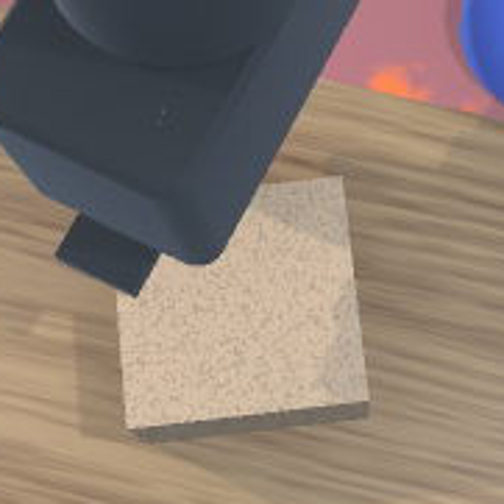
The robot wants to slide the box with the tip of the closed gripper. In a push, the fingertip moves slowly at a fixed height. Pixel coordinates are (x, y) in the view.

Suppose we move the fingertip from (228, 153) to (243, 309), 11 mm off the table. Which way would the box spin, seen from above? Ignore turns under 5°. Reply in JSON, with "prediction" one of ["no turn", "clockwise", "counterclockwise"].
{"prediction": "no turn"}
